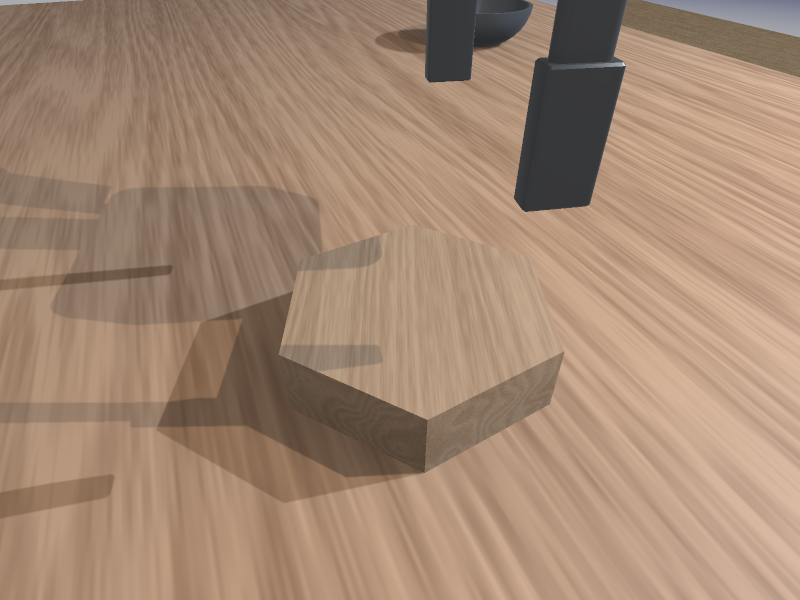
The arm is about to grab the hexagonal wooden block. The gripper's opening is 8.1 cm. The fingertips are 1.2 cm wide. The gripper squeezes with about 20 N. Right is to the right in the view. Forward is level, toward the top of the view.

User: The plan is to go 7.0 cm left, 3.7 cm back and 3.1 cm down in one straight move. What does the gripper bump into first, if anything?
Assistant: Nothing
